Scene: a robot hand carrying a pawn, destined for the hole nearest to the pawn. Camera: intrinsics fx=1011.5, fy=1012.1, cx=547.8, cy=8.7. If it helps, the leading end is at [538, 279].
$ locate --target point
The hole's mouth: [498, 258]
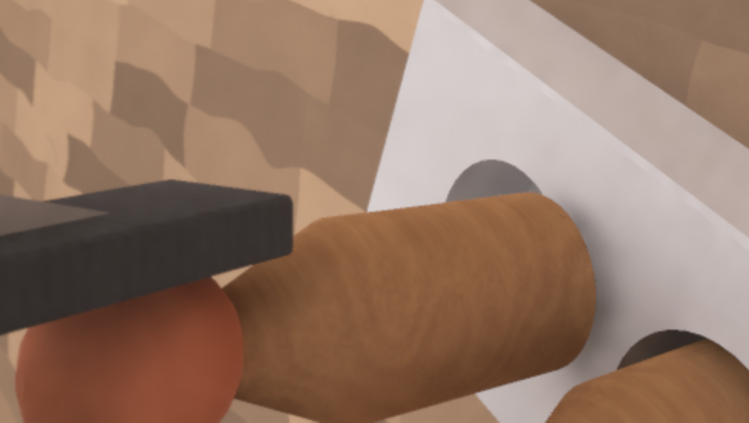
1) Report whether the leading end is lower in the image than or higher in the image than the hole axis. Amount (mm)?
3.4 mm lower

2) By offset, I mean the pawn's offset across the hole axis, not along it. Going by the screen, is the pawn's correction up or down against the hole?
The correction is up on the screen.

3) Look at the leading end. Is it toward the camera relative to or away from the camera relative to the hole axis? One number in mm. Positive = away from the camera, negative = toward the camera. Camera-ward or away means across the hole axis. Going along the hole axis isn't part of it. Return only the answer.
-9.8

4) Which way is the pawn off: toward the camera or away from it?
Toward the camera, 9.8 mm.

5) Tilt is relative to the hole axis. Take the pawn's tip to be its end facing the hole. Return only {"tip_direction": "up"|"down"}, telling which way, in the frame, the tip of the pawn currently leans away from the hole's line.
{"tip_direction": "down"}

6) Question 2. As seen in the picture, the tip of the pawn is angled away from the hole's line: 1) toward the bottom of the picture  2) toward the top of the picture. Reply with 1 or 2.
1

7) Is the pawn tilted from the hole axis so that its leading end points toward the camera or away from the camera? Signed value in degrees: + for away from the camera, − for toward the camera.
-0.7

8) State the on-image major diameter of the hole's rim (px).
203

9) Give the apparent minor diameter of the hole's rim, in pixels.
124

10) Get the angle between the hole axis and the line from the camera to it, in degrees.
51.4

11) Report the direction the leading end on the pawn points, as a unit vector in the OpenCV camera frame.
[0.75, 0.02, 0.66]

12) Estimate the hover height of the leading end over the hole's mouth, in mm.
2.8

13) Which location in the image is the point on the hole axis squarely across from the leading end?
[480, 262]
